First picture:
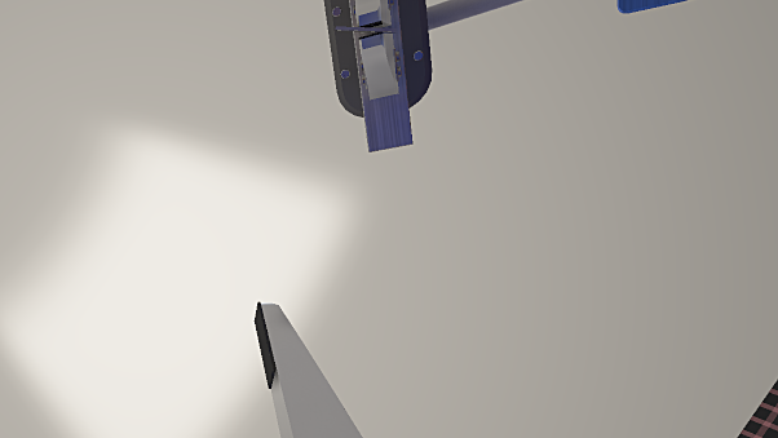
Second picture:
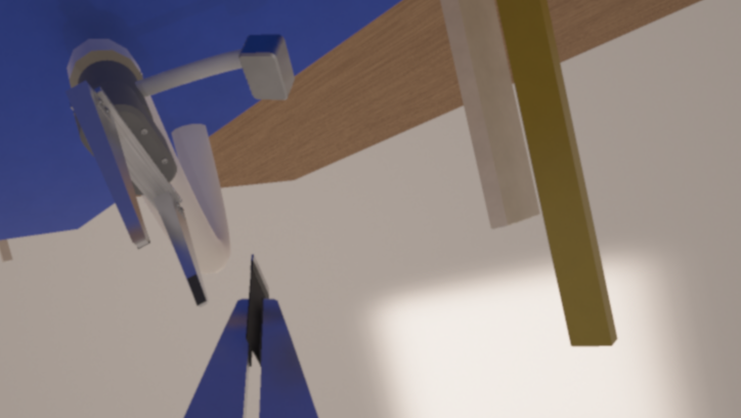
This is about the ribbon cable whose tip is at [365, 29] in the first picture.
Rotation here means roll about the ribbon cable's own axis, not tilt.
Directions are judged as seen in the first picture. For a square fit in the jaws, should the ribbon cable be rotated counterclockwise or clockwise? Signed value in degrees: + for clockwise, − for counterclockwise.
-18

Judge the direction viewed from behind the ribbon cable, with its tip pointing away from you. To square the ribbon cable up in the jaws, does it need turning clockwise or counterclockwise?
clockwise

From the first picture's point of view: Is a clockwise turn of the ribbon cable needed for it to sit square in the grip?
no

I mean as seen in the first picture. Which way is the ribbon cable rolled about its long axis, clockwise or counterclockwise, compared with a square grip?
clockwise
